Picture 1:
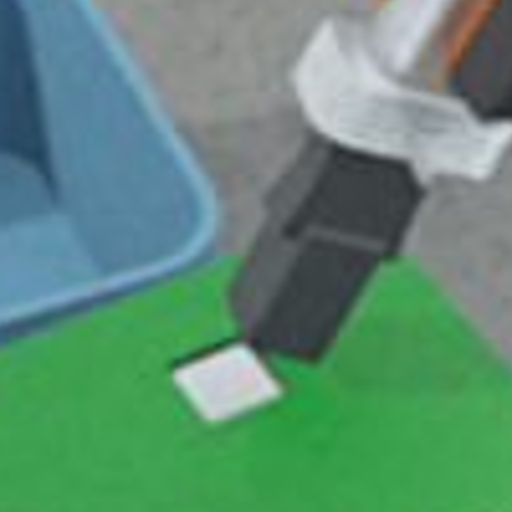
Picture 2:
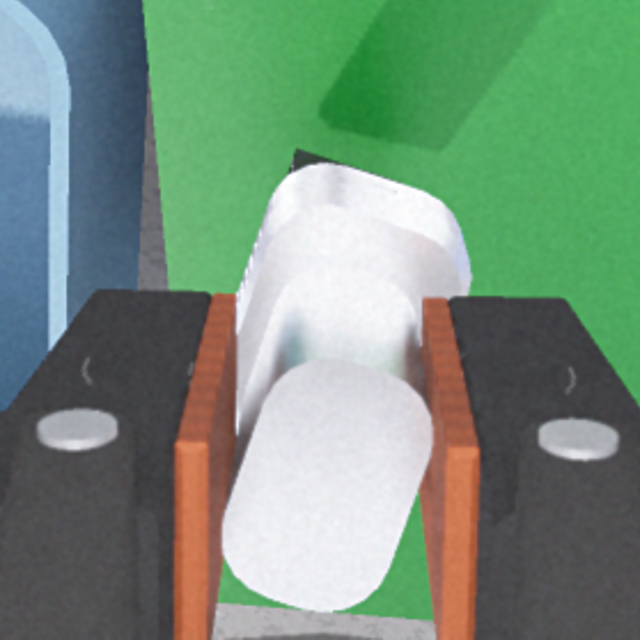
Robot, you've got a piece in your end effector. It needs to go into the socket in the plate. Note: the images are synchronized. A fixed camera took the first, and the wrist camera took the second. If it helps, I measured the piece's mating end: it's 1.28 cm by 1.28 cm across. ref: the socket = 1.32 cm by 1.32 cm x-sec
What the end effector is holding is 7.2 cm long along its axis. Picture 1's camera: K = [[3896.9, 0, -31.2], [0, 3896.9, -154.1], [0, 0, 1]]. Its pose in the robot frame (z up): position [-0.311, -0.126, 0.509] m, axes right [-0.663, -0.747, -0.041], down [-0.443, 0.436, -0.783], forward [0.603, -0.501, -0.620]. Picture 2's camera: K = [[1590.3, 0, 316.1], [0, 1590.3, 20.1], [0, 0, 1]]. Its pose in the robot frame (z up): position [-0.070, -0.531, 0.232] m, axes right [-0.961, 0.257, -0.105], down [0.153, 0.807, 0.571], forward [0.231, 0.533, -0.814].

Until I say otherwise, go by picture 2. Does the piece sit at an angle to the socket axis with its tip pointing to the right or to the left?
left
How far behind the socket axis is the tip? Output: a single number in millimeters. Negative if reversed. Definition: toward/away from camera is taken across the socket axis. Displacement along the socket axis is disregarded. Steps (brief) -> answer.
Picture 2: tip at (331, 215), socket at (340, 233)
Picture 1: tip at (269, 330), socket at (226, 376)
Let g be the gap along the axis, d the offset away from picture 2's camera, and s the offset to the right in picture 2
s ≈ -1.4 mm
In picture 2 it looks -1.9 mm out along the axis: 0.68 g + 0.73 d = -1.9
In picture 1 it looks 6.8 mm out along the axis: 0.69 g - 0.29 d - 0.66 s = 6.8
Solving: g = 5.3 mm, d = -7.6 mm
Answer: -7.6
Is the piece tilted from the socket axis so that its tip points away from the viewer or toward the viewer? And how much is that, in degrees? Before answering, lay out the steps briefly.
If it were straight, the piece would be seen about 42° from end-on
It's seen about 15° from end-on
Its back end leans 42 - 15 = 27° toward the viewer, so its tip points away from the viewer
Answer: away, 27 degrees
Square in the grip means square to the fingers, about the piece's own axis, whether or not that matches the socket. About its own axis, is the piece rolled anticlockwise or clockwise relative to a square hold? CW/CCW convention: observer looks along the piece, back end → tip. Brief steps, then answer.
Across its tip, its midline runs from (281, 198) to (380, 231)
Square in the fingers, that would run from (278, 214) to (383, 216)
So it's rolled about 18° clockwise
Answer: clockwise
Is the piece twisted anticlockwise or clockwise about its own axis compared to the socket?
clockwise
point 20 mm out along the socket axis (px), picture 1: (226, 279)
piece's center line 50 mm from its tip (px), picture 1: (424, 70)
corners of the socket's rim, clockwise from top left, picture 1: (165, 364), (242, 332), (288, 389), (210, 421)
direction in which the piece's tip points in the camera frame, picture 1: [-0.40, 0.79, 0.46]
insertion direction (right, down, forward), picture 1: [0.04, 0.78, 0.62]
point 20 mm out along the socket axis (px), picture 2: (323, 356)
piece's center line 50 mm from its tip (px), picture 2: (328, 373)
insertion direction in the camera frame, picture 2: [0.10, -0.57, 0.81]
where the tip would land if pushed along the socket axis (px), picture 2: (335, 184)
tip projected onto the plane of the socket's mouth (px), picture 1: (269, 355)
